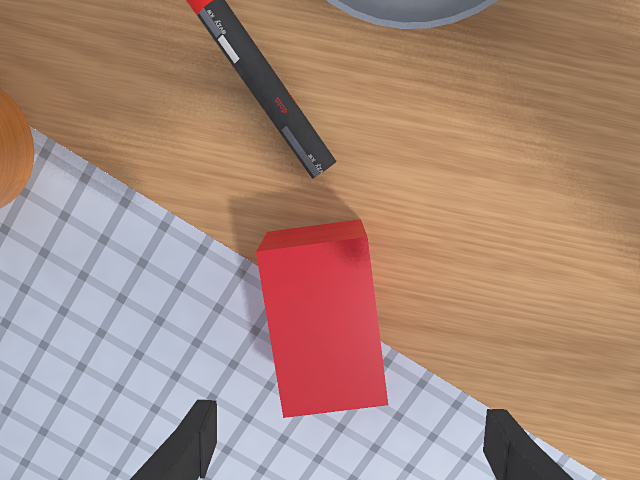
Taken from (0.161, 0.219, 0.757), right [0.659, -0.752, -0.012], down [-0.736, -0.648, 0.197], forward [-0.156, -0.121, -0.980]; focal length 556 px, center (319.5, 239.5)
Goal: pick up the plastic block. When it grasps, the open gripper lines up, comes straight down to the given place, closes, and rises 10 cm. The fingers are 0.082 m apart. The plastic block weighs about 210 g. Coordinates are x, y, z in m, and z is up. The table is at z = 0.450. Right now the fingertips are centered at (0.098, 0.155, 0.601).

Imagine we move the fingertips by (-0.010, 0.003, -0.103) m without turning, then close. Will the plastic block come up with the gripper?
Yes.

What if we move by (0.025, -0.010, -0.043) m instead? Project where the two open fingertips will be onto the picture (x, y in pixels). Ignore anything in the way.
(301, 334) and (519, 340)

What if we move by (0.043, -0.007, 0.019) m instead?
(326, 364) and (639, 374)

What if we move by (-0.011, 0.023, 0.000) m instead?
(134, 399) and (403, 408)

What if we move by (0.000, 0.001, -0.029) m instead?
(230, 378) and (460, 385)

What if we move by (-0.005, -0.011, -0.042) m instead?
(253, 391) and (466, 398)

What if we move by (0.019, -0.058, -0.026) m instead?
(390, 445) and (618, 453)

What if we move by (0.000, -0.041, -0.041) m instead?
(319, 431) and (531, 438)
